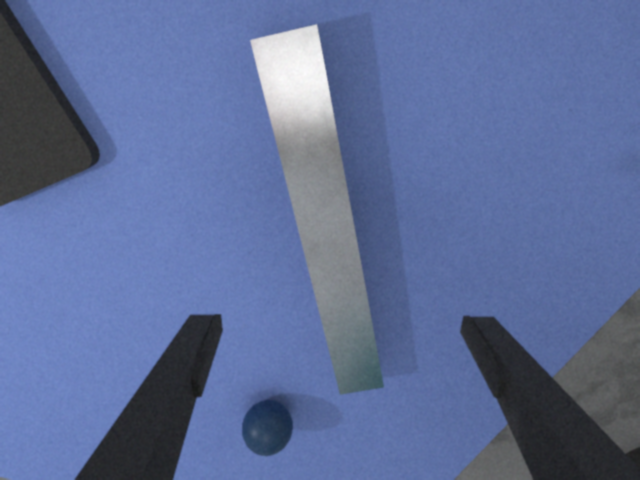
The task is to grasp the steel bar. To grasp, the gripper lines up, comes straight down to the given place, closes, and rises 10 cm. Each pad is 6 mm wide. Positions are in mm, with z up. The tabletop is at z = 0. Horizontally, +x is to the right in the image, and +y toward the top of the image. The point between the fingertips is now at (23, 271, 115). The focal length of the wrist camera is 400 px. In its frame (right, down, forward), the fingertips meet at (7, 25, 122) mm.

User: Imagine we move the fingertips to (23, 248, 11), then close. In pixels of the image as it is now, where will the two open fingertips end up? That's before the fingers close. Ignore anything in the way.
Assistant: (264, 240) and (393, 241)

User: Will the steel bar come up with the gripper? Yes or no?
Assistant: Yes

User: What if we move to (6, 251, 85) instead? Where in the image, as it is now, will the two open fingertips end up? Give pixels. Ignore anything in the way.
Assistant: (201, 316) and (387, 318)

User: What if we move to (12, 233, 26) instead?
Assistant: (242, 277) and (375, 279)

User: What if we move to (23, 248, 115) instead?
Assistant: (229, 379) and (450, 379)

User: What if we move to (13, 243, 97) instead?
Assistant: (213, 352) and (406, 353)
